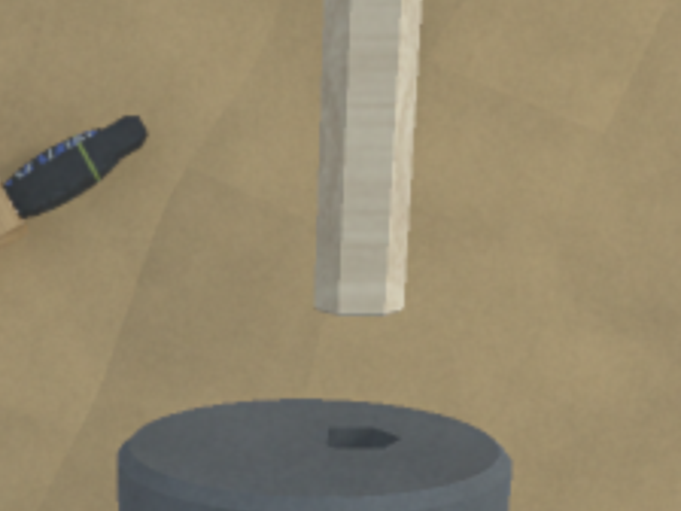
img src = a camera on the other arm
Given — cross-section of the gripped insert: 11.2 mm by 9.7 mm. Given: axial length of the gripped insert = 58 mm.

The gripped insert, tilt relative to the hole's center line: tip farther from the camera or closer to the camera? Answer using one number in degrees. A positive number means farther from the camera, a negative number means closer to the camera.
0
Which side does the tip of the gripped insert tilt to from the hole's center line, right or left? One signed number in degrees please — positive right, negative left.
0
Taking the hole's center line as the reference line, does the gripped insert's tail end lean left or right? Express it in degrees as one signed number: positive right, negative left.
0
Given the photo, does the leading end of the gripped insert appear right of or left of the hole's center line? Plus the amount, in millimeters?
0 mm
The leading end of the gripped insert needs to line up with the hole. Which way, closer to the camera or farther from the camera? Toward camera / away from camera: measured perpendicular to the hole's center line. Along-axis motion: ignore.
Farther
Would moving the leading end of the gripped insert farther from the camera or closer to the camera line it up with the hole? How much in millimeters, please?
6 mm farther
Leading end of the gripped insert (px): x=358, y=311
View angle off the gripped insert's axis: 82°
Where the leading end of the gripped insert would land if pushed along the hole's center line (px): x=352, y=448
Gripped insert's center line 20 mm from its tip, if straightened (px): x=365, y=143
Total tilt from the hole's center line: 0°
